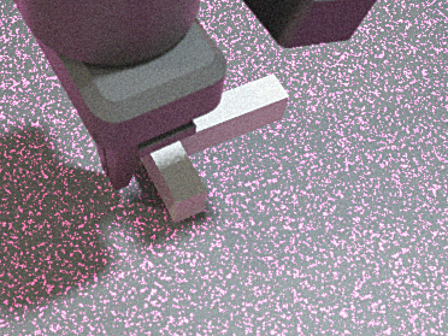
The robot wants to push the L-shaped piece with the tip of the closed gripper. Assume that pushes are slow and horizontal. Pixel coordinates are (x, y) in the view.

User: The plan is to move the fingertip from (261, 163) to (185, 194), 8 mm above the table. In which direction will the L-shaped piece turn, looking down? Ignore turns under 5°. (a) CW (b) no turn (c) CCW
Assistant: a
